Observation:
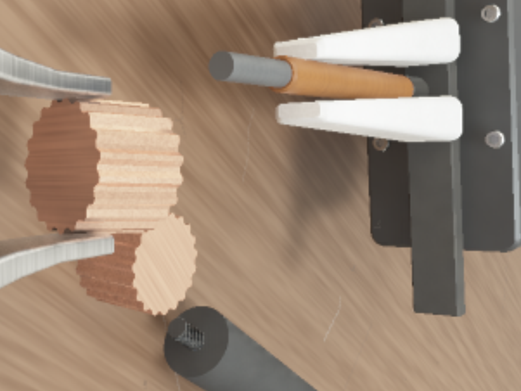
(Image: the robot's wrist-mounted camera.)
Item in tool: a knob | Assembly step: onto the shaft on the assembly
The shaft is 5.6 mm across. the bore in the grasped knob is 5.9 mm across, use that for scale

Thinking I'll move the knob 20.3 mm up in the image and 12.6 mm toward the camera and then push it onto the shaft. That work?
Not yet. Swing the knob's rear end 13° toward the camera, pivoting on its leading end. Then make that move, and guide it straight on.
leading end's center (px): (140, 168)
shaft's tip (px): (221, 65)
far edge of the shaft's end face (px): (208, 65)
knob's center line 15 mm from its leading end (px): (76, 165)
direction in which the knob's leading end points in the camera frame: [0.81, 0.03, 0.59]
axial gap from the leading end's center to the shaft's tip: 6.7 mm
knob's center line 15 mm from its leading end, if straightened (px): (89, 169)
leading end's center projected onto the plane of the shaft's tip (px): (161, 167)
